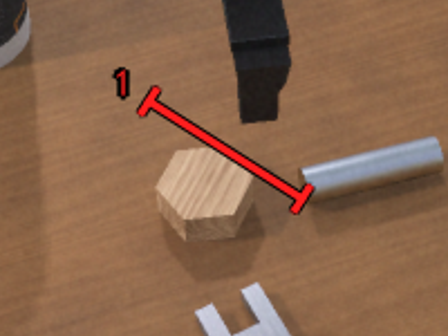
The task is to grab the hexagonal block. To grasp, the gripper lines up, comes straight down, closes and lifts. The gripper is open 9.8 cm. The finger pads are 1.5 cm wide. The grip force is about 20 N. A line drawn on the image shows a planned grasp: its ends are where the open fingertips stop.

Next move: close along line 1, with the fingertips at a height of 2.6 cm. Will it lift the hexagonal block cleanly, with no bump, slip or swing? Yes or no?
No
